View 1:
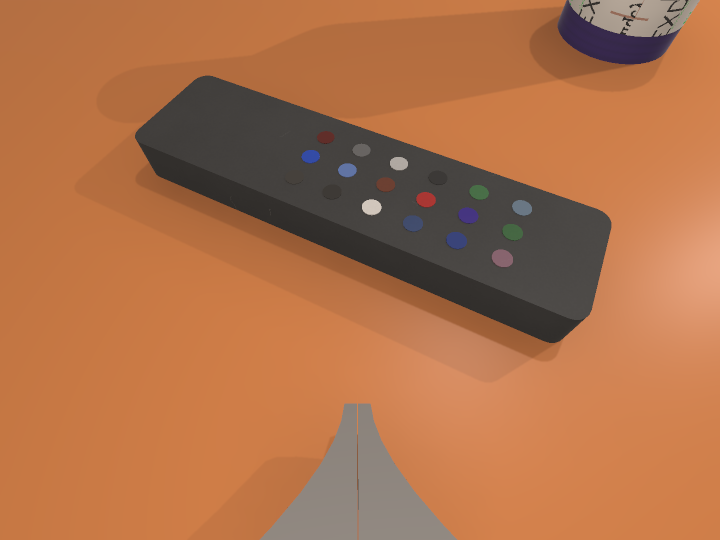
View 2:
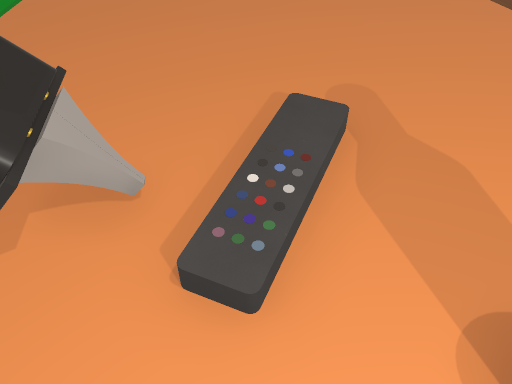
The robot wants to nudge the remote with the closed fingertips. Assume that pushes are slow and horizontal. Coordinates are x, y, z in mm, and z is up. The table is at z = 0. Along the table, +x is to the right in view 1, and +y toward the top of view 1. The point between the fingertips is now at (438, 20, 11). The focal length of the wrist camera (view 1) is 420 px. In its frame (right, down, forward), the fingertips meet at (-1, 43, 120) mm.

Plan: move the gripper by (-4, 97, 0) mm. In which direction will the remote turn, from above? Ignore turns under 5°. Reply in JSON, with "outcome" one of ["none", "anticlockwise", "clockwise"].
{"outcome": "none"}

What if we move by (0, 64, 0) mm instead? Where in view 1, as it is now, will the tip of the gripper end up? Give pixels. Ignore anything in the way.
(358, 238)

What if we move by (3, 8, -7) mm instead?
(368, 398)

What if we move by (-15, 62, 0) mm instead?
(316, 242)
